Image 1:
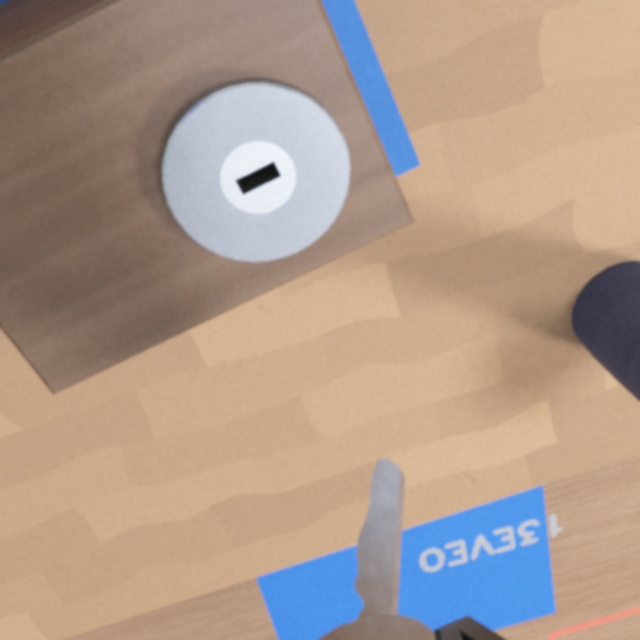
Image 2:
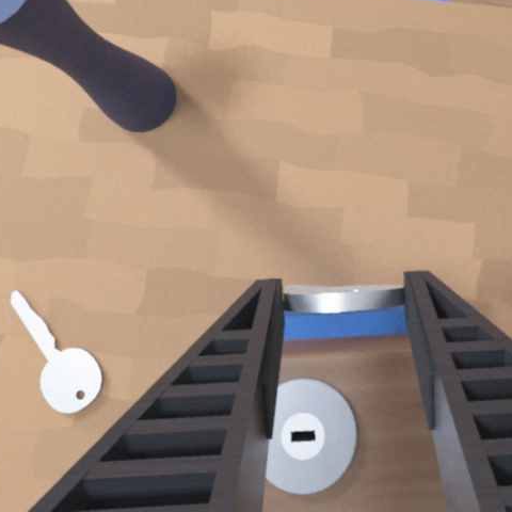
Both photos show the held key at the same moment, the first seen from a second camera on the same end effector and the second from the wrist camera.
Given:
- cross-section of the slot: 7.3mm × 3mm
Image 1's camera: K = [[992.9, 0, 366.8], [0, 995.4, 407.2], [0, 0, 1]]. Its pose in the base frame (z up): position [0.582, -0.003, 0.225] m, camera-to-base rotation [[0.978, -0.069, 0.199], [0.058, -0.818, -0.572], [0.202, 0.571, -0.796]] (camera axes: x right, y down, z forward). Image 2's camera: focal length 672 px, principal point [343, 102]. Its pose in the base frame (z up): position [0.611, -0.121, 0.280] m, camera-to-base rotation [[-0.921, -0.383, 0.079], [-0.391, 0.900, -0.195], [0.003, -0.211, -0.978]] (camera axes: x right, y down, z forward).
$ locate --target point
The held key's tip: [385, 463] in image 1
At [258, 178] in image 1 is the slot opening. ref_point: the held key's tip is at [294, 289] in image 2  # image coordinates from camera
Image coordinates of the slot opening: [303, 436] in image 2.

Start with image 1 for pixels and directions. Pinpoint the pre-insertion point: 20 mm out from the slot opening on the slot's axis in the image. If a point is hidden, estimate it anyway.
[273, 229]
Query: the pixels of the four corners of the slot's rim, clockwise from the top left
[234, 180], [274, 160], [281, 176], [242, 195]
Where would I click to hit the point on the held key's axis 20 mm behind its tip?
[378, 556]
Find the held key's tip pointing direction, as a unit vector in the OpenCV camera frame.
[0.07, -0.67, 0.74]
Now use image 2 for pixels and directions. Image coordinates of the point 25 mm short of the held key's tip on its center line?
[318, 293]
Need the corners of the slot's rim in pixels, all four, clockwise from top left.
[290, 431], [315, 429], [315, 441], [290, 442]
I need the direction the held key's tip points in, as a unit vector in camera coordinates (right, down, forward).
[-0.29, 0.22, 0.93]
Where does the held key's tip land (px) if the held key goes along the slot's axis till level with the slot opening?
[300, 283]
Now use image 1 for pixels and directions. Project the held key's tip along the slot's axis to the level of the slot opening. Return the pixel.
[352, 369]
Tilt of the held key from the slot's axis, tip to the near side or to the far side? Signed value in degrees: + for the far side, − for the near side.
-3
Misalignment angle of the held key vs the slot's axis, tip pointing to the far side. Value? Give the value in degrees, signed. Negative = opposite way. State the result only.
-3
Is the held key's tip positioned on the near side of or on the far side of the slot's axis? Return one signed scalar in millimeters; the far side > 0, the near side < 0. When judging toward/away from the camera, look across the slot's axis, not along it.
42.8
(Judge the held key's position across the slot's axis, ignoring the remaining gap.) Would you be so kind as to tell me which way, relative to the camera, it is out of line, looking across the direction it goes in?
Away from the camera
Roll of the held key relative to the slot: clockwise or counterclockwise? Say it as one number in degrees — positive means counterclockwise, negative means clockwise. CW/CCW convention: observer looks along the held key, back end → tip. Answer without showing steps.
0
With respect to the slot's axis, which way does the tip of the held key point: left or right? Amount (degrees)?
Right, 17 degrees
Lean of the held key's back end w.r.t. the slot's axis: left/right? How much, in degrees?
Left, 17 degrees
